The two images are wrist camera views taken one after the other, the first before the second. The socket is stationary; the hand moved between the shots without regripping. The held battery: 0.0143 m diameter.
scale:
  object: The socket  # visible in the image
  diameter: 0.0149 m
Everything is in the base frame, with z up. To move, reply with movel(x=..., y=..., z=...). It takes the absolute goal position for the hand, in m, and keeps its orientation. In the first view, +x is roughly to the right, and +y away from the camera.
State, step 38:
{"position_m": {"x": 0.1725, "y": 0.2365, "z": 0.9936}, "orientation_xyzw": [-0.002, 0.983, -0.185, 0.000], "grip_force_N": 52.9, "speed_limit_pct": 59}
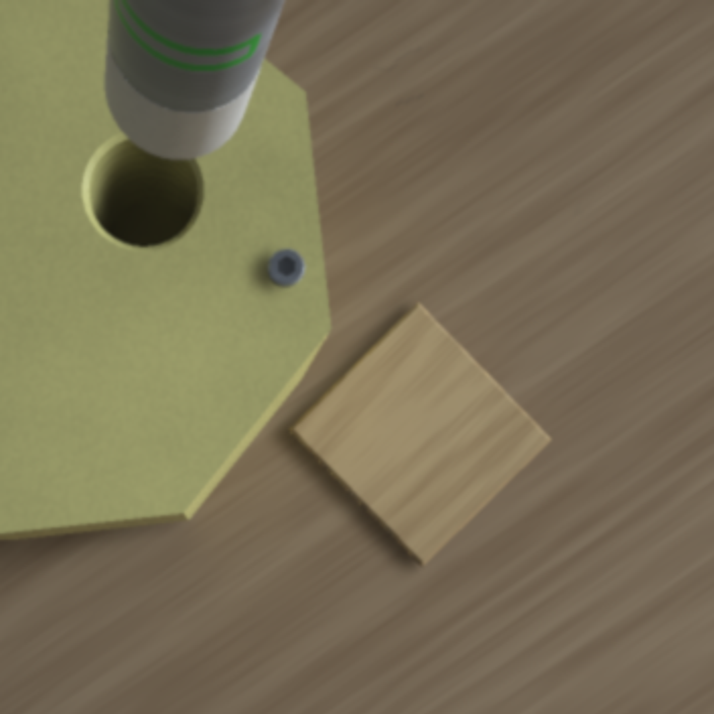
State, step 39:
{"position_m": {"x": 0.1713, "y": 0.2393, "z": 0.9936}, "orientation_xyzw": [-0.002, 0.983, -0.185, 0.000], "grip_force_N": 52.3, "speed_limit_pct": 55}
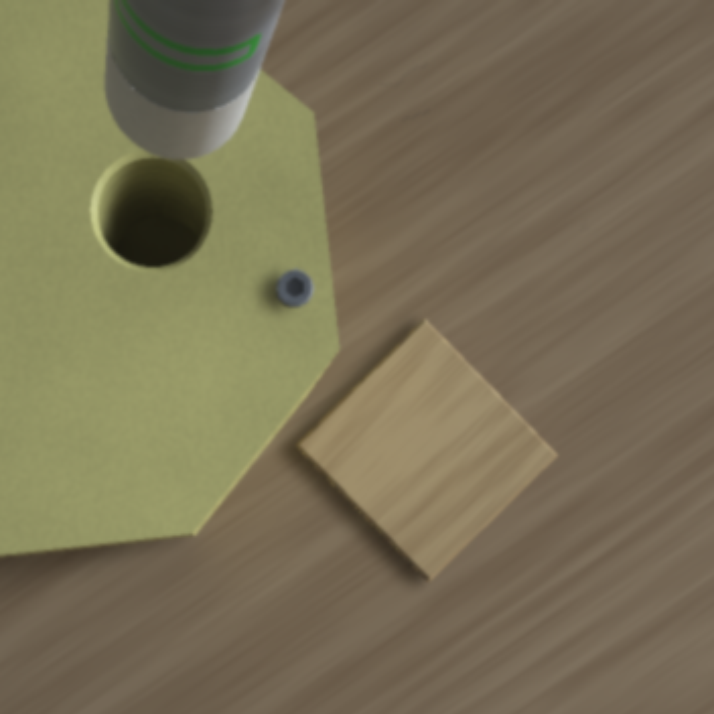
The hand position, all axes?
{"x": 0.1713, "y": 0.2393, "z": 0.9936}
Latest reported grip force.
52.3 N
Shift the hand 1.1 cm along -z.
movel(x=0.1713, y=0.2393, z=0.9826)
